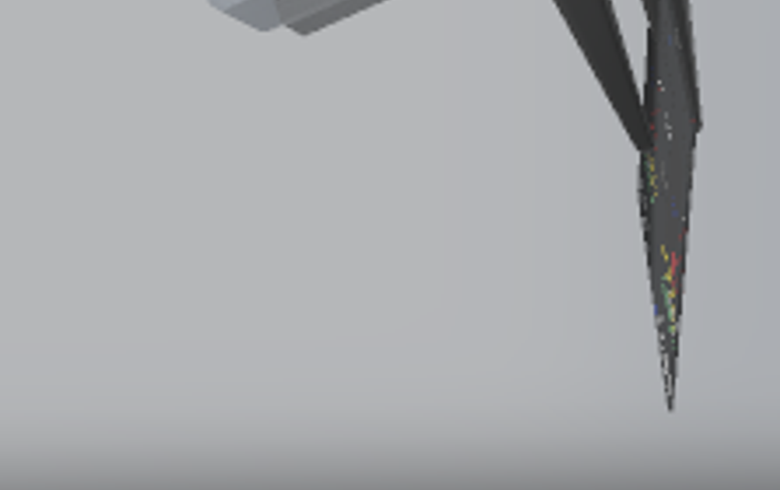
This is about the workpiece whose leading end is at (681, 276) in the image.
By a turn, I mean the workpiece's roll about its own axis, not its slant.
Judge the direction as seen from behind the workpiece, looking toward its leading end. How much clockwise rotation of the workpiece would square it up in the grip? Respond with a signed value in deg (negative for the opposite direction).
22
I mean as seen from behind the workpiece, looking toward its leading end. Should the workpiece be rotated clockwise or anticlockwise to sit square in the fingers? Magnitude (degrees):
22° clockwise
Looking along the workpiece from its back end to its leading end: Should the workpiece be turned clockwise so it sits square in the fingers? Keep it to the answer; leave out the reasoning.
Yes
